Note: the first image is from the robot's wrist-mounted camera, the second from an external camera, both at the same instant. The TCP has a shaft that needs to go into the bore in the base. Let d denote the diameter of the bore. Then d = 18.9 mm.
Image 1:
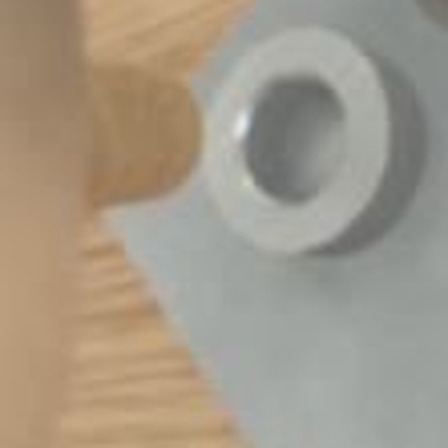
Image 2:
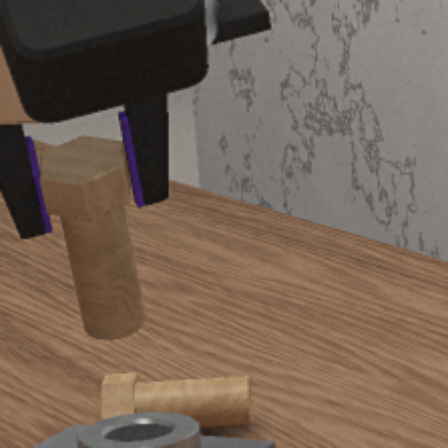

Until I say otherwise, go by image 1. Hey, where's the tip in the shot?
(138, 132)
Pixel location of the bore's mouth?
(288, 138)
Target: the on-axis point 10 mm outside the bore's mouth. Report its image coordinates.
(247, 128)
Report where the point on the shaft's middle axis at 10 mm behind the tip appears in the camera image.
(101, 133)
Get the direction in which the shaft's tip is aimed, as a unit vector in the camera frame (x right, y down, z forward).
[0.35, 0.00, 0.94]
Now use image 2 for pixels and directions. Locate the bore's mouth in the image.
(138, 429)
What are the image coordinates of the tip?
(114, 321)
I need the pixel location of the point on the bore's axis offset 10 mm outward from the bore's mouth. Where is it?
(135, 395)
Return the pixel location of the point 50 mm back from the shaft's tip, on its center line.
(83, 168)
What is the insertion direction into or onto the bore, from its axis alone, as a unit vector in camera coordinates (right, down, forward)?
[0.07, 0.99, 0.15]
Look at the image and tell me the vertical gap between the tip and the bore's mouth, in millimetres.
32 mm
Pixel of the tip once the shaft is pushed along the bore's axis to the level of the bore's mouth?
(124, 432)
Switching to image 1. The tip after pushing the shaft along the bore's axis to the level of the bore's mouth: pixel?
(288, 165)
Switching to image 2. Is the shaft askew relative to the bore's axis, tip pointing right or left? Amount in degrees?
right, 5°
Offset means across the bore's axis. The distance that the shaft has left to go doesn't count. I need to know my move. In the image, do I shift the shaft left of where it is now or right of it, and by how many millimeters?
Right of it, 4 mm
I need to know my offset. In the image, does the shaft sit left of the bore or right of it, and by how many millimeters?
Left of it, 4 mm
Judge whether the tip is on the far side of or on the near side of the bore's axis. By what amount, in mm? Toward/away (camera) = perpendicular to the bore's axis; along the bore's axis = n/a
near side, 1 mm
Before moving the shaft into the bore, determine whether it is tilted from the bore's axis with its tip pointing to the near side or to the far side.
far side
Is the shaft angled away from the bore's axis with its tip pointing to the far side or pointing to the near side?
far side
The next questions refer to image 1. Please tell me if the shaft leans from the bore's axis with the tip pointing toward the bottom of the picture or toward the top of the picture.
up
